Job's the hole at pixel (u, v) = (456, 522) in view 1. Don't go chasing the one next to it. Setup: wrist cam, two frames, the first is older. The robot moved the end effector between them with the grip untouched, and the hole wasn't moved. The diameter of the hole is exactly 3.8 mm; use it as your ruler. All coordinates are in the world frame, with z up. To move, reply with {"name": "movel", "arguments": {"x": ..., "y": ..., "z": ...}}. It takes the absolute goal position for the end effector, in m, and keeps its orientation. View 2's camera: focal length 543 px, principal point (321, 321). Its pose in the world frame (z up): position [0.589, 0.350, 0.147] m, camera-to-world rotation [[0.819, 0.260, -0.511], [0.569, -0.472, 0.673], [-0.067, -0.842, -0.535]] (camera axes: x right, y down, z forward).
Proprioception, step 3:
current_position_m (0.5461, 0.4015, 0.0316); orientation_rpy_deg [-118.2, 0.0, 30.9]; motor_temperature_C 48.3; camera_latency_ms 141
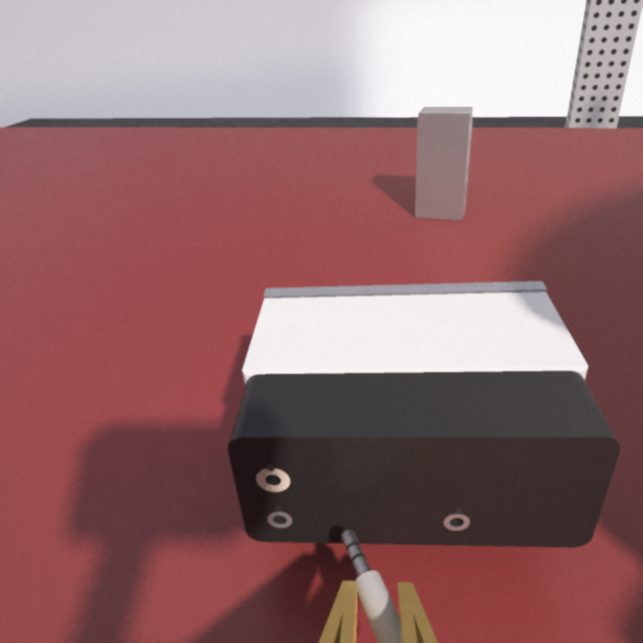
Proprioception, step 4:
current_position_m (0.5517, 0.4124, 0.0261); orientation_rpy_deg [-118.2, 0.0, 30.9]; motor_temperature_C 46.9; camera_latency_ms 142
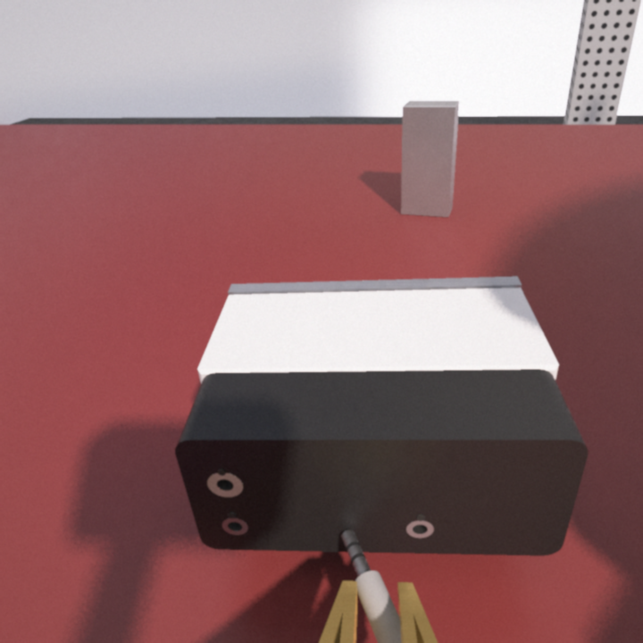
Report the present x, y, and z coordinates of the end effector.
(0.5517, 0.4124, 0.0261)
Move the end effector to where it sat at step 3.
{"name": "movel", "arguments": {"x": 0.5461, "y": 0.4015, "z": 0.0316}}
